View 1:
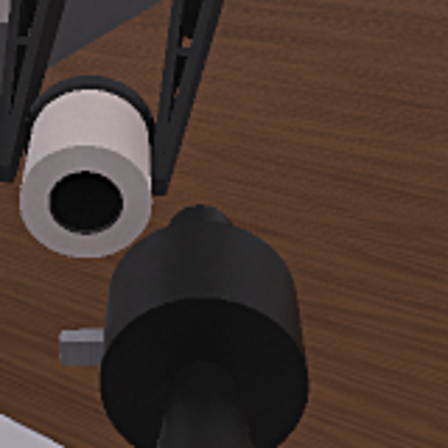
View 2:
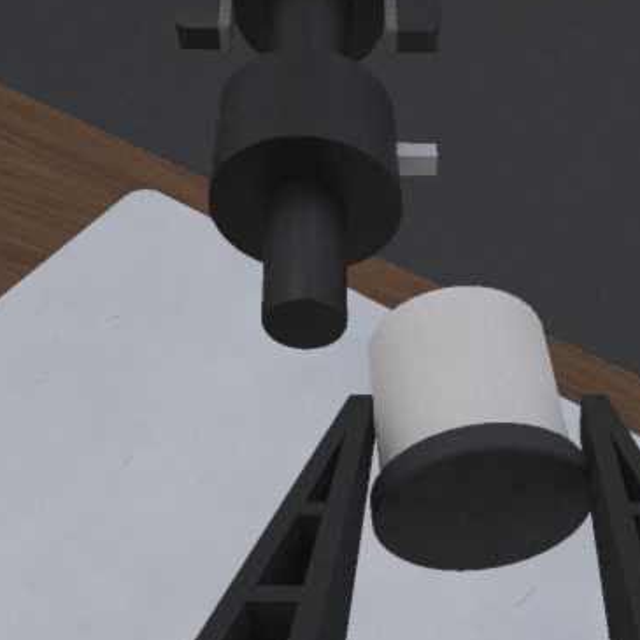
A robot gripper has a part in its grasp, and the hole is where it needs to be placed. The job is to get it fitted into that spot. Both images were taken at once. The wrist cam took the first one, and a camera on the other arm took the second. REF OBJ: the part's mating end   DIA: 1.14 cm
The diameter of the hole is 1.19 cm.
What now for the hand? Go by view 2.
Swing the part's back end 4 degrees to the left and 5 degrees away from the viewer, pivoting on its leading end. Shift the part 1.93 cm to the right and 0.07 cm toward the viewer. Then guide it straight in.
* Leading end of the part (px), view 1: (200, 233)
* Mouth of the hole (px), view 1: (85, 203)
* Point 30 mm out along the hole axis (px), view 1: (77, 316)
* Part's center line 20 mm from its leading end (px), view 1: (201, 301)
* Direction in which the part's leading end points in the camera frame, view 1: [0.05, -0.35, 0.93]
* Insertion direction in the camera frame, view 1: [-0.02, -0.44, 0.90]
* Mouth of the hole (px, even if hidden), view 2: (456, 350)
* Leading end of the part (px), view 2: (304, 325)
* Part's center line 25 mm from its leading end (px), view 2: (306, 188)
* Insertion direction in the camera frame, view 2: [0.14, 0.80, -0.58]
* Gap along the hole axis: 0.79 cm
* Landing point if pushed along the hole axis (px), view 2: (307, 369)
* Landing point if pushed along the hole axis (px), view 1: (196, 208)
